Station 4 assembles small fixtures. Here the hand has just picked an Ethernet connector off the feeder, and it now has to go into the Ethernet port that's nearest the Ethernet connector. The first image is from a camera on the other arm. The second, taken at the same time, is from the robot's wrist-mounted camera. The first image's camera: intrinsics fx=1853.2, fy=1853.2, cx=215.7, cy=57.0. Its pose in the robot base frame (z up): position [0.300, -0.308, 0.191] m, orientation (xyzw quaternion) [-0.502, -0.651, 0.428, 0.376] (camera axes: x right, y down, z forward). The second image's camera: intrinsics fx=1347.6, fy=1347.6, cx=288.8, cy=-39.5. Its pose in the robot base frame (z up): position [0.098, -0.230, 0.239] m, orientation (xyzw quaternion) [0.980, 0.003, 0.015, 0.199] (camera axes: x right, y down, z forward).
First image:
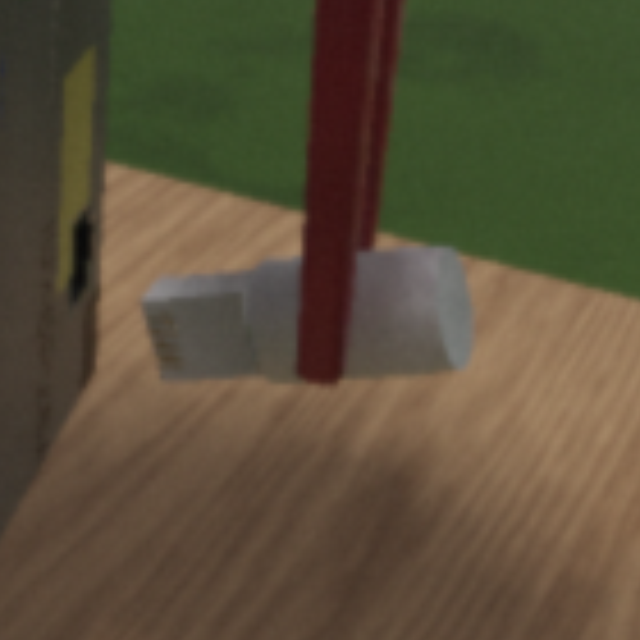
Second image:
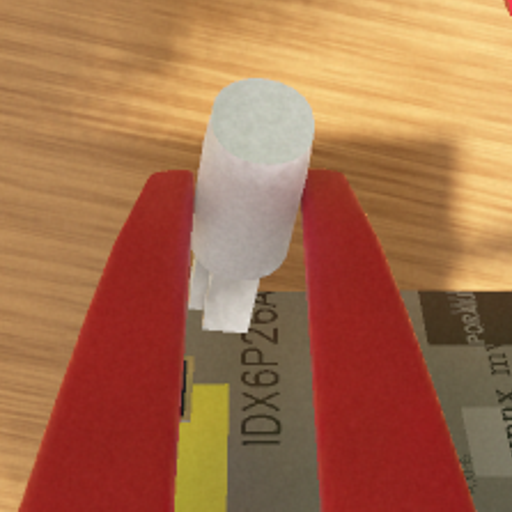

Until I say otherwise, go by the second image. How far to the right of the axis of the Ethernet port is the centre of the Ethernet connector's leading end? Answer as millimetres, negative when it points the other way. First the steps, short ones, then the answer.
Leading end at x=225, y=298, Ethernet port at x=160, y=388
Gap along the axis ≈ 13.6 mm
Pushed straight in, it lands at x=226, y=371
Its miss has a component of 65.6 px right
Scale that way ≈ 6.66 px/mm
Offset = 65.6 / 6.66 = 9.8 mm
Answer: 9.8

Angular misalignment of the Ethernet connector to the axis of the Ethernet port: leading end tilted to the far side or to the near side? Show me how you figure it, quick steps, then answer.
If it were straight, the Ethernet connector would be seen about 53° from end-on
It's seen about 35° from end-on
Its rear end leans 53 - 35 = 18° to the near side, so its leading end points to the far side
Answer: far side

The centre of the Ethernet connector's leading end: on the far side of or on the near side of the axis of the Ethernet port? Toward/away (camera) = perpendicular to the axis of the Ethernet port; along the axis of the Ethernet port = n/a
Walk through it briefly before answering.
The second image: leading end at x=225, y=298, Ethernet port at x=160, y=388
The first image: leading end at x=159, y=330, Ethernet port at x=79, y=257
Let g be the gap along the axis, d the offset away from the second image's camera, and s the offset to the right in the second image
s ≈ 9.9 mm
In the second image it looks 12.1 mm out along the axis: 0.76 g + 0.65 d - 0.02 s = 12.1
In the first image it looks 7.6 mm across the axis (down is positive): 0.86 d + 0.51 s = 7.6
Solving: g = 13.6 mm, d = 3.0 mm
Answer: far side

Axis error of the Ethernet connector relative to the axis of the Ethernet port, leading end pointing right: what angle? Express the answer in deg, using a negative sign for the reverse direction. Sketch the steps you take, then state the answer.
Leading end at x=225, y=298
30 mm back along its center line: x=253, y=167
If it were straight, that would be at x=224, y=121
The difference has a component of 25.7 px right
At about 7.33 px/mm, that's 25.7 / 7.33 = 3.5 mm
Its rear end leans asin(3.5 / 30) = 7° that way, so its leading end points left
Answer: -7
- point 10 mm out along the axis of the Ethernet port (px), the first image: x=152, y=268
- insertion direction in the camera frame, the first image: [-0.98, -0.13, 0.18]
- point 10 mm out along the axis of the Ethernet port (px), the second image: x=159, y=333
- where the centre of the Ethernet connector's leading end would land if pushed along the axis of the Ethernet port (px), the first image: x=57, y=313

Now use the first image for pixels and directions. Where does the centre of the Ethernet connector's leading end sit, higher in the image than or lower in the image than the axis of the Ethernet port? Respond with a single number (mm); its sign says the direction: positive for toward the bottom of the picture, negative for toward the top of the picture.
7.7

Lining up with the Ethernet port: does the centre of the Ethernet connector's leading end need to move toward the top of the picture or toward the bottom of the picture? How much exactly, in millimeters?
up, 7.7 mm
